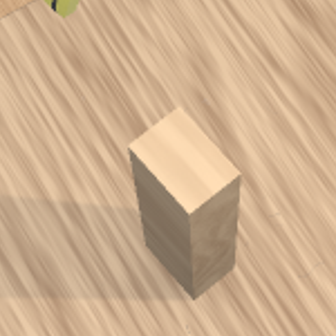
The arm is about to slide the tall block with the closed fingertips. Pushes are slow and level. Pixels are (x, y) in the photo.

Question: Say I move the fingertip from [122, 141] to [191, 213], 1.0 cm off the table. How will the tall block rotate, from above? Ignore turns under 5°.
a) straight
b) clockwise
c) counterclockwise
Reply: b
